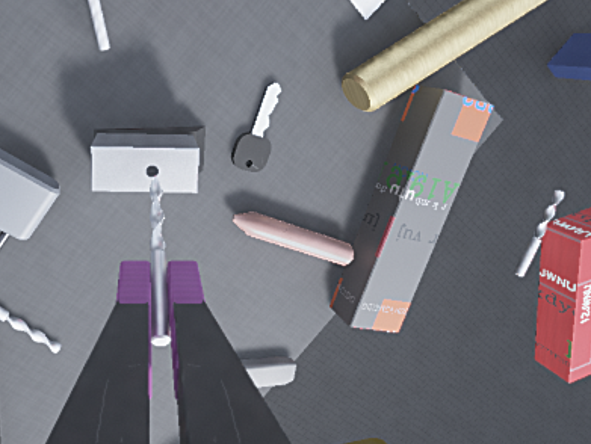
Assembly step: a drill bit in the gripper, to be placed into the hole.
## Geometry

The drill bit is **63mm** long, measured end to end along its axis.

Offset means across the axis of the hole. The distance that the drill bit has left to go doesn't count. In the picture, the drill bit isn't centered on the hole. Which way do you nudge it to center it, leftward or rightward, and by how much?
Leftward, 1.4 mm
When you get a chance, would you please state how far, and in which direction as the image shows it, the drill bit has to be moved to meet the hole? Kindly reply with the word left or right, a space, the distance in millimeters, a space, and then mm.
left 1.4 mm
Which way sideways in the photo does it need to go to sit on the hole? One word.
left
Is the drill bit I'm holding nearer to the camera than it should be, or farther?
It's nearer than it should be.
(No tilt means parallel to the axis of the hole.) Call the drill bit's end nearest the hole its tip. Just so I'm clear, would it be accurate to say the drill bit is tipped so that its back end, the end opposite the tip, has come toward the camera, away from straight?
No
